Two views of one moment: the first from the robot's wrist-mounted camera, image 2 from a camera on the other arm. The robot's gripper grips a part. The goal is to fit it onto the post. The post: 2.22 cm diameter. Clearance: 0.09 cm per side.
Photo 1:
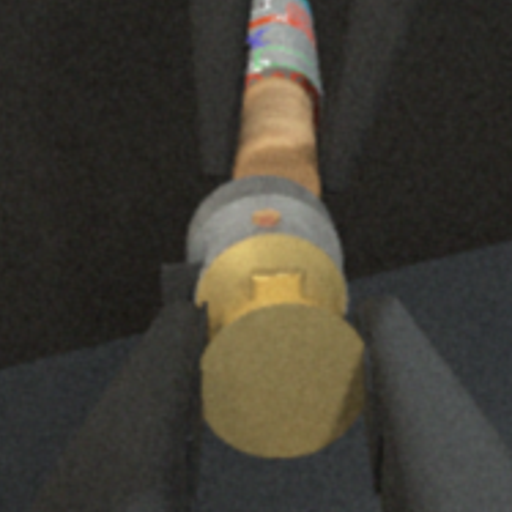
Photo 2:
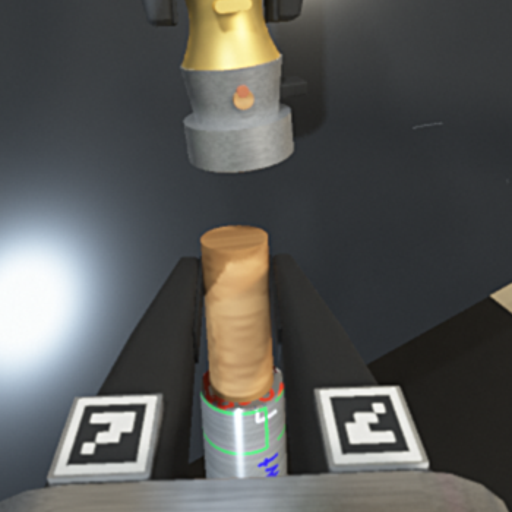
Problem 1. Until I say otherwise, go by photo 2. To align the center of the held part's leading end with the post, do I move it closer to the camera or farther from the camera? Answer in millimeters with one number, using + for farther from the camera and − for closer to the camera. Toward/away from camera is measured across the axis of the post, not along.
0.9
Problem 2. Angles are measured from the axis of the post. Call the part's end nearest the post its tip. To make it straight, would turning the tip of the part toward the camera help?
Yes
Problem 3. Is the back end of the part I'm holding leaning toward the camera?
Yes.
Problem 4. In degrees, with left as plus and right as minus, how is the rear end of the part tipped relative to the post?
+4°
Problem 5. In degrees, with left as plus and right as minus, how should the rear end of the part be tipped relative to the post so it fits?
-4°
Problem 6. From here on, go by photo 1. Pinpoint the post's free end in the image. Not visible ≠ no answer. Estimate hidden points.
(276,190)
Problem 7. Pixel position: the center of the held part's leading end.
(261,243)
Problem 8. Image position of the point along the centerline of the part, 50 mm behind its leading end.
(280,359)
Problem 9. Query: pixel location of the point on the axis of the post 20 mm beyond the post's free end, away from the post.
(276,229)
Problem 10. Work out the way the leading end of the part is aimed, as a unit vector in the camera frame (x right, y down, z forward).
[-0.12, -0.27, 0.96]
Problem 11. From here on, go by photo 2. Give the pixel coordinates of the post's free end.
(234,237)
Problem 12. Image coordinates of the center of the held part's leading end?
(241,153)
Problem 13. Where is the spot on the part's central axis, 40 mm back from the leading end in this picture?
(226,24)
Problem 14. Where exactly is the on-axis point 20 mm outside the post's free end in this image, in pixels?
(231,178)
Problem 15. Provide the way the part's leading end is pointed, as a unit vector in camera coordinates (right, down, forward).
[0.10, 0.94, 0.32]
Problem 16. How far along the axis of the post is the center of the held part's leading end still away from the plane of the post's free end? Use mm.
28.5 mm
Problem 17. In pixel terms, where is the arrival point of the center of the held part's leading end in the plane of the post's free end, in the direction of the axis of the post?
(245,237)
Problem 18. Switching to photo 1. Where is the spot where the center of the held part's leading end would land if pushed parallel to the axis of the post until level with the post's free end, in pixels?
(262,185)
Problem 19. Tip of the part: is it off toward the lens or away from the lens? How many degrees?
Away from the lens, 7°
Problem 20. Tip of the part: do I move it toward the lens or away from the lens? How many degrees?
Toward the lens, 7°
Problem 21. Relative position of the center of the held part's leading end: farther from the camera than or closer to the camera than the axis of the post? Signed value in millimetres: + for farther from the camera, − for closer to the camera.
-1.4
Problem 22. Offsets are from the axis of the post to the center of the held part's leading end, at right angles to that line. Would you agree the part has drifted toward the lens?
Yes
